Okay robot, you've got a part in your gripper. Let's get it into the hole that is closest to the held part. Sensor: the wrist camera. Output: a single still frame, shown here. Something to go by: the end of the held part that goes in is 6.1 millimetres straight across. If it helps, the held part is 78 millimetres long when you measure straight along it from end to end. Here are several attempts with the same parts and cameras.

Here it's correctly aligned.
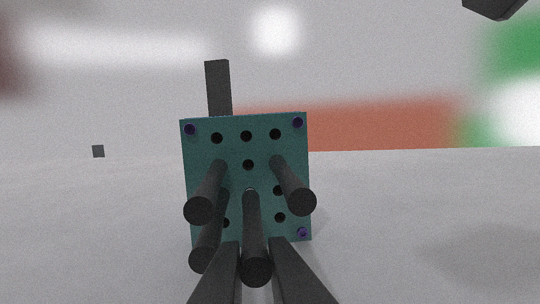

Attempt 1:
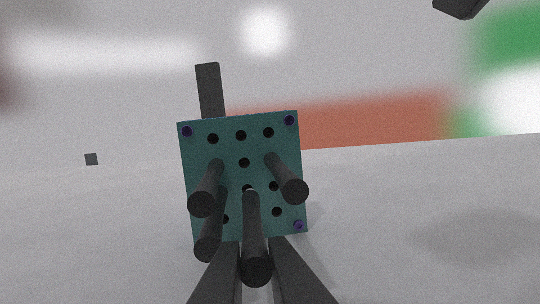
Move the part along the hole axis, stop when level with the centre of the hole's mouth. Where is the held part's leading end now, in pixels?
(249, 189)

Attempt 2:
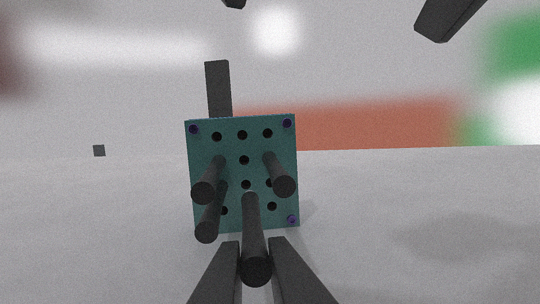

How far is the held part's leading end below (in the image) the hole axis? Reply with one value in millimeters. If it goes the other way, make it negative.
0

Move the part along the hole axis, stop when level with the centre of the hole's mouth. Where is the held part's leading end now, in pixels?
(248, 184)

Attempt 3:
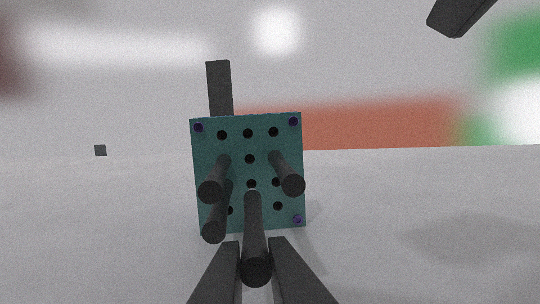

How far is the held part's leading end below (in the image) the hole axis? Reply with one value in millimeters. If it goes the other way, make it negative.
0

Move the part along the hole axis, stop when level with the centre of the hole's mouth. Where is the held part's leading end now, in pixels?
(251, 183)
